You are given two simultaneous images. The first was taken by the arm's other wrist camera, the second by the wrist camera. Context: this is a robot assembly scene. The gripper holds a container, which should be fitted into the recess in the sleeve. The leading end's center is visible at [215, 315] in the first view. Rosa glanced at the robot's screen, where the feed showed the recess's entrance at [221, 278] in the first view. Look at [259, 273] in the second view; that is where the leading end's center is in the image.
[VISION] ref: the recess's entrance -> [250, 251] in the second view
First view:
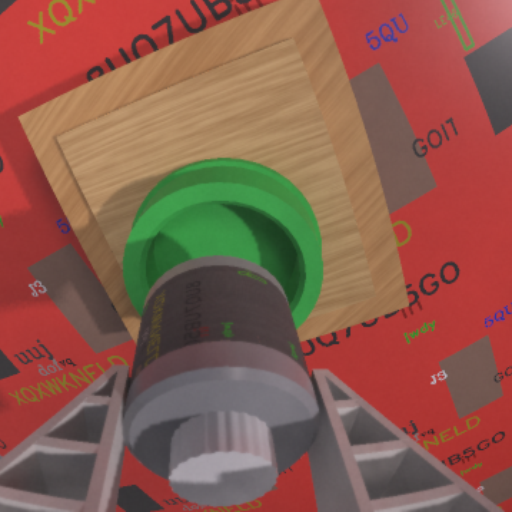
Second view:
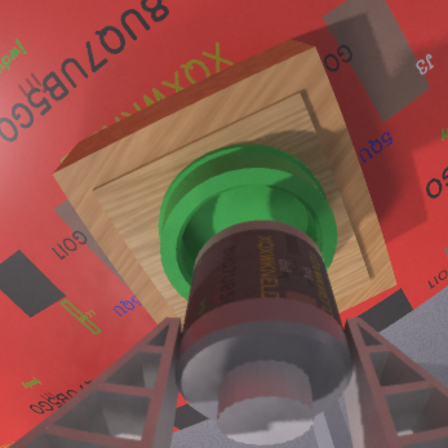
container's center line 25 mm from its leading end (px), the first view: [218, 364]
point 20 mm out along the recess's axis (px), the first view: [217, 309]
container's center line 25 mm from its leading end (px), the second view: [261, 317]
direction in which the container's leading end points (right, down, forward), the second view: [0.05, -0.30, 0.95]
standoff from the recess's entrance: 19.9 mm
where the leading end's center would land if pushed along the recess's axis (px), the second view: [252, 245]
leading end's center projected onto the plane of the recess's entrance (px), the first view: [219, 285]
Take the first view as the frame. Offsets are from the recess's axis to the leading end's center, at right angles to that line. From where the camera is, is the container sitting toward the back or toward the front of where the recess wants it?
back
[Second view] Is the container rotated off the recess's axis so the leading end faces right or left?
right
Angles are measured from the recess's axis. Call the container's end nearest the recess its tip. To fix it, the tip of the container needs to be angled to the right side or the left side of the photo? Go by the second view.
It needs to be angled to the left side.
